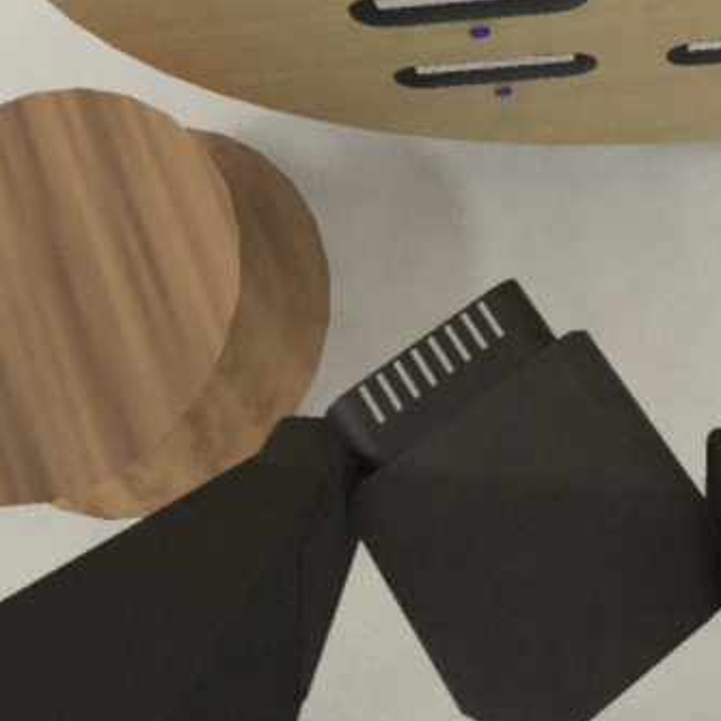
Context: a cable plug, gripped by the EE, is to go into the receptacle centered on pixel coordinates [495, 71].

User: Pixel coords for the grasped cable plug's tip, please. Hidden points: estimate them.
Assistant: (422, 345)
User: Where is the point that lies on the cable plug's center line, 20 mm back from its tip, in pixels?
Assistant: (550, 543)
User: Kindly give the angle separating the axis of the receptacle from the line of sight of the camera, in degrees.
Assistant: 71
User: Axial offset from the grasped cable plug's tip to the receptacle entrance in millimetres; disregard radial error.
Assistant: 27.4 mm
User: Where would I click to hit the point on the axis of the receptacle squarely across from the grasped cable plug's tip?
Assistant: (508, 344)
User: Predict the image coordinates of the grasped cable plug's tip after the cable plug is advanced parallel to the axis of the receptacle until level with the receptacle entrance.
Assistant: (416, 62)
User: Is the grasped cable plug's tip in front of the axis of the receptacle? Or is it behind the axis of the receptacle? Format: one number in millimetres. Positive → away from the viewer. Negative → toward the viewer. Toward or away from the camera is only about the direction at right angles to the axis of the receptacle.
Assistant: -3.7
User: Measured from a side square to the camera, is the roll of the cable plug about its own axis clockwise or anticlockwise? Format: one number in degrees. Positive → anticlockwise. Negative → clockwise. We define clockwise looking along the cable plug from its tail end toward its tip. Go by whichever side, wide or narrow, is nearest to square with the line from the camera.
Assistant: 0
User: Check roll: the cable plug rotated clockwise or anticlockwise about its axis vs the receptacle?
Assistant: Clockwise
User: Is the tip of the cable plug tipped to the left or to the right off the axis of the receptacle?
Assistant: Left
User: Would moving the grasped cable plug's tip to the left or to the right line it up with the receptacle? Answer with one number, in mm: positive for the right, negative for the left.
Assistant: +8.0
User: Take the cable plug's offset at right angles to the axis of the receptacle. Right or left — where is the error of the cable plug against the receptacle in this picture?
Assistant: Left
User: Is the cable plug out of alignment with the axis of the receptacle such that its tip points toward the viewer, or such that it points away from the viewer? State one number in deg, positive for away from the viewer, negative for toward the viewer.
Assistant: +5
